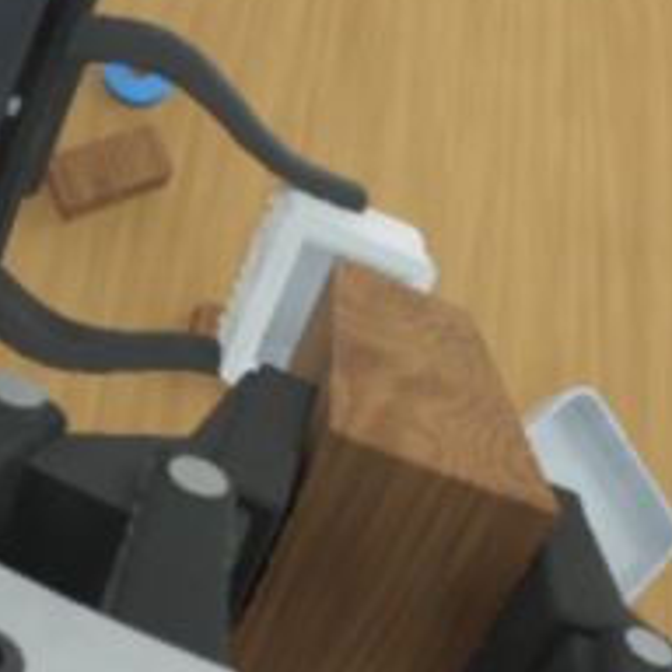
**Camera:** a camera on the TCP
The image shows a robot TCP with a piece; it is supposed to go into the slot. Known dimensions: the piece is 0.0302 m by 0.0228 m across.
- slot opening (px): [327, 324]
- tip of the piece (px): [365, 367]
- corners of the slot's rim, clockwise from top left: [304, 241], [404, 281], [349, 401], [250, 365]
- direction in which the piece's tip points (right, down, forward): [-0.09, -0.21, 0.97]
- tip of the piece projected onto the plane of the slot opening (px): [328, 248]
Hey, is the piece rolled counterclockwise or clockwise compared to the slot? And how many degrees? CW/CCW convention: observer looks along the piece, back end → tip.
0°
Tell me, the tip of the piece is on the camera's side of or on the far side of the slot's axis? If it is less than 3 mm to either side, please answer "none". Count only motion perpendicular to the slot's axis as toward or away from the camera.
camera's side
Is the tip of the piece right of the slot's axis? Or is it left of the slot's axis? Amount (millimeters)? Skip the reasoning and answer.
4.8 mm right
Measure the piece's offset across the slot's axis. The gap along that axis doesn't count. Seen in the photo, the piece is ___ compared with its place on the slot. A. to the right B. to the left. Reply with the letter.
A
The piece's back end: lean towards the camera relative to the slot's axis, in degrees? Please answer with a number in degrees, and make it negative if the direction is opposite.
3
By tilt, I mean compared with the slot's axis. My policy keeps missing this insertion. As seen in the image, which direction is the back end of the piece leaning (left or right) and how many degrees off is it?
Left, 5 degrees
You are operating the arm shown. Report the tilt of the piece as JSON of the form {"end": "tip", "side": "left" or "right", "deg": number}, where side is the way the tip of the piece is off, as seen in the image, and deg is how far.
{"end": "tip", "side": "right", "deg": 5}
